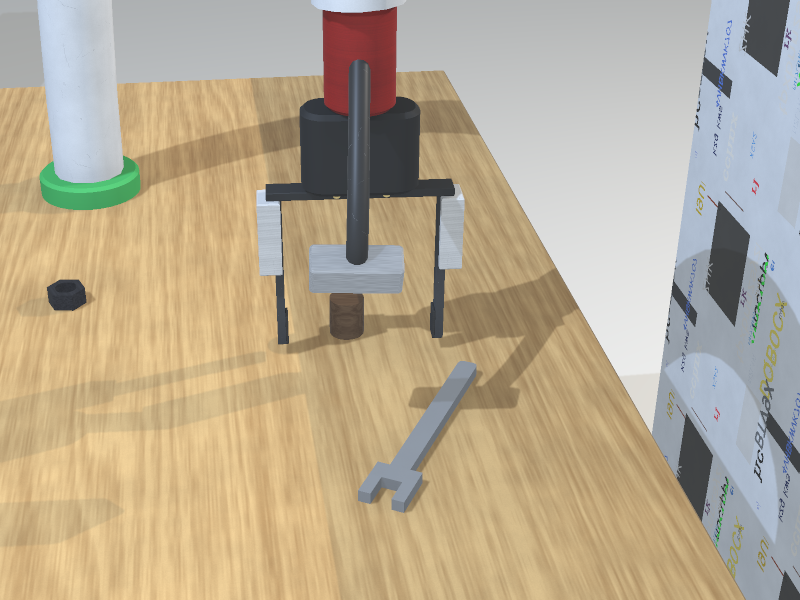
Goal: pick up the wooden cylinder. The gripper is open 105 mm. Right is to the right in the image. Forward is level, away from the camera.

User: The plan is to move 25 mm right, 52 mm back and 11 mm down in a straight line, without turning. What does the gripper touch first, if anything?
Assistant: The wrench
